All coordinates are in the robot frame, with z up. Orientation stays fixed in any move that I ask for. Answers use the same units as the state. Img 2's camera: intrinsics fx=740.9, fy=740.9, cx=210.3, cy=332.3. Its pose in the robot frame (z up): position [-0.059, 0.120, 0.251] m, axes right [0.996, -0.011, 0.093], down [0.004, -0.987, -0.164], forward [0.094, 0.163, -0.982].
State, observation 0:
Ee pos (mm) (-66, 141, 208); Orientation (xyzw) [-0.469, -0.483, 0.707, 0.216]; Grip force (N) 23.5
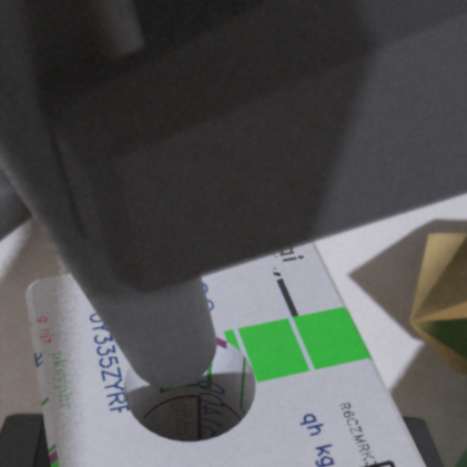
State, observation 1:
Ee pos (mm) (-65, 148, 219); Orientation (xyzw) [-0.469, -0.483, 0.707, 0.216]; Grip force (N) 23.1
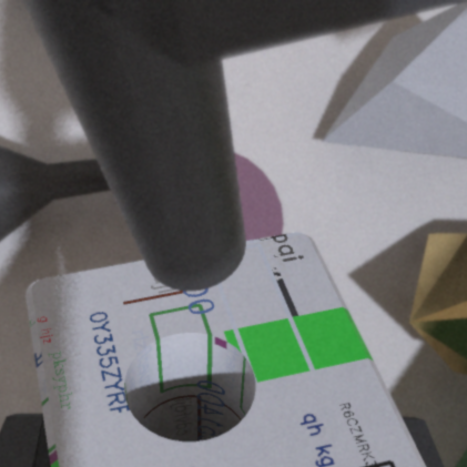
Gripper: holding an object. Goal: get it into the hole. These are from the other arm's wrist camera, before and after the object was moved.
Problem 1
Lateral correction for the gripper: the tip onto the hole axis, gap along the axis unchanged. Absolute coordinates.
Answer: (-66, 147, 220)
